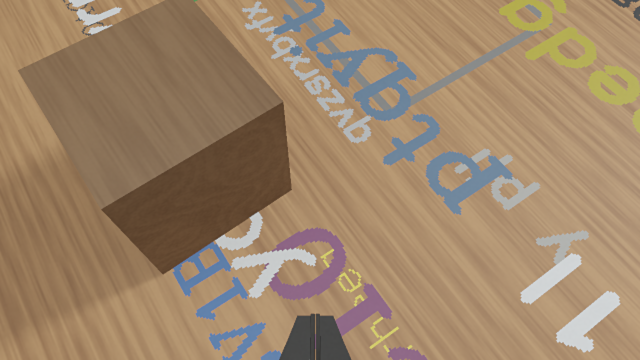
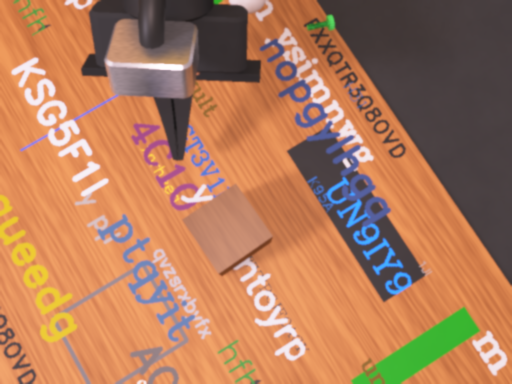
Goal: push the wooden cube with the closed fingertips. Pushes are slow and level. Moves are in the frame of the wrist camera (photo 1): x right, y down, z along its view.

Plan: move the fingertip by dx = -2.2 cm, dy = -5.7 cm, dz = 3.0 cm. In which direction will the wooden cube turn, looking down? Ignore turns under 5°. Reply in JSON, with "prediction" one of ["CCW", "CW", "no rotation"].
{"prediction": "CCW"}
